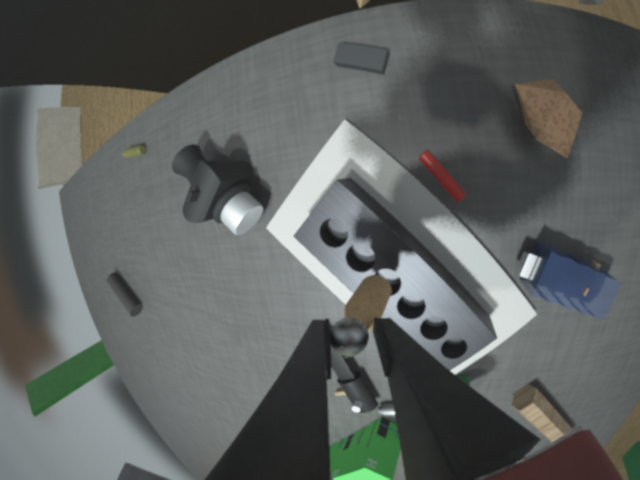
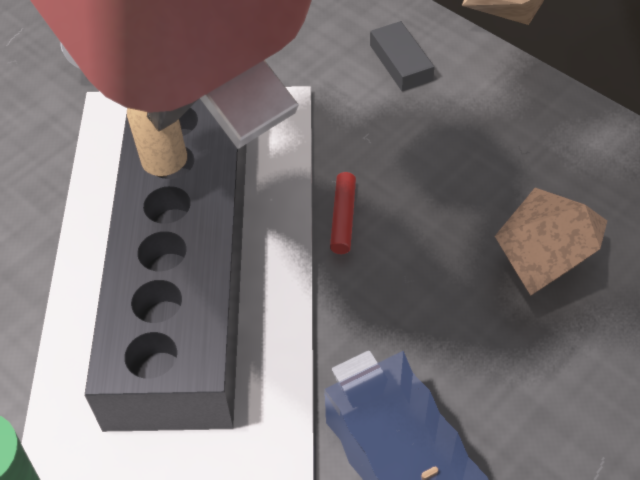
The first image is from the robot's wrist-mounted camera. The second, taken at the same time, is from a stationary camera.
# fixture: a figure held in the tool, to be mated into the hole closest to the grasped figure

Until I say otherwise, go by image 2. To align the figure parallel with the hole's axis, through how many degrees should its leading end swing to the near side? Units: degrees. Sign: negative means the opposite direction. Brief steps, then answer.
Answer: If it were straight, the figure would be seen about 42° from end-on
It's seen about 44° from end-on
Its tail end leans 44 - 42 = 2° to the far side, so its leading end points to the near side
Answer: -2
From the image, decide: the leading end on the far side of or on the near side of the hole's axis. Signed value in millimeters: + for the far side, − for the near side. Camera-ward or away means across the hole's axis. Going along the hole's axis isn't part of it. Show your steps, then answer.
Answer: Image 2: leading end at (164, 159), hole at (166, 204)
Image 1: leading end at (375, 289), hole at (386, 283)
Let g be the gap along the axis, d the offset away from image 2's camera, and s the offset to the right in image 2
s ≈ 2.9 mm
In image 2 it looks 15.2 mm out along the axis: 0.63 g + 0.77 d - 0.01 s = 15.2
In image 1 it looks -3.8 mm across the axis (right is positive): -0.98 d + 0.18 s = -3.8
Solving: g = 18.8 mm, d = 4.4 mm
Answer: 4.4
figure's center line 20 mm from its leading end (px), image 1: (364, 309)
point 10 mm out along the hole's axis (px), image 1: (383, 290)
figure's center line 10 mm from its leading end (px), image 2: (159, 139)
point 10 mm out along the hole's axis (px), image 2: (162, 186)
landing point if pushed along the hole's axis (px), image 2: (172, 193)
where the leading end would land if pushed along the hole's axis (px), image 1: (381, 275)
